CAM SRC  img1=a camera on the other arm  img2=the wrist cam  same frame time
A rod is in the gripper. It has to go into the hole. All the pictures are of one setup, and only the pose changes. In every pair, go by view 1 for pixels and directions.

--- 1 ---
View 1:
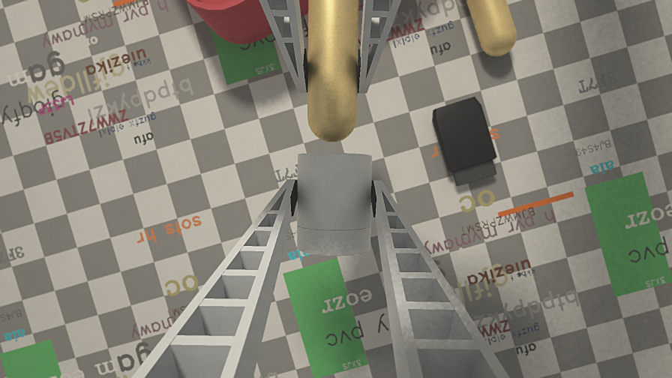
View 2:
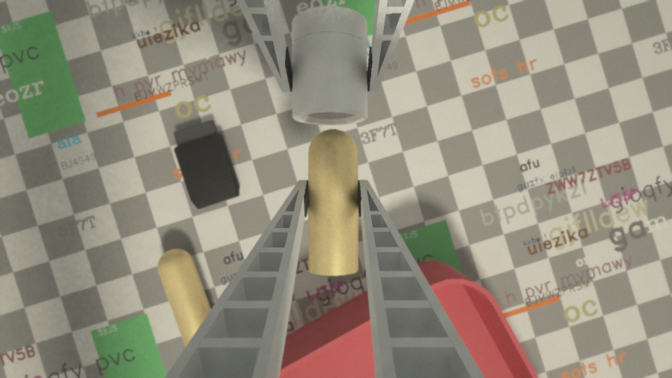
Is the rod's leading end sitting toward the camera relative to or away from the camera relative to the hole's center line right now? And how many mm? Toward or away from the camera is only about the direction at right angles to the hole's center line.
2.9 mm toward
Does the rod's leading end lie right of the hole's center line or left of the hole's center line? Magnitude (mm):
1.3 mm left
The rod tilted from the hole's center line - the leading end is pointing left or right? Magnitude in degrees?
0 deg
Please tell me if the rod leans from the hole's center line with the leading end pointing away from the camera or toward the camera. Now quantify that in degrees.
0 deg

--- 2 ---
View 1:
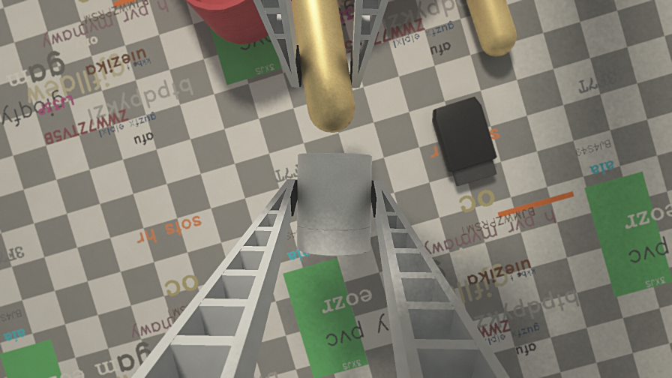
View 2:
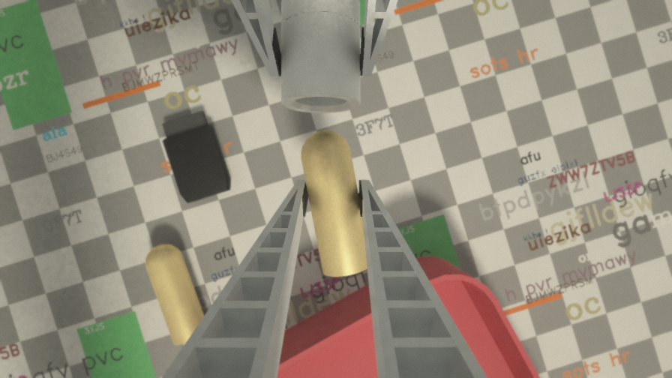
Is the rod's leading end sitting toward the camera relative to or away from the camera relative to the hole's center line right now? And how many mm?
2.2 mm away
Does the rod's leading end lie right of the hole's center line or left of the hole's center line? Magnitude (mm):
0.1 mm right
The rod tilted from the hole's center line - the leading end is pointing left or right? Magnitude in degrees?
10 deg right
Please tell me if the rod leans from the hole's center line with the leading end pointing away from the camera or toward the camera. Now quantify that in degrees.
6 deg toward
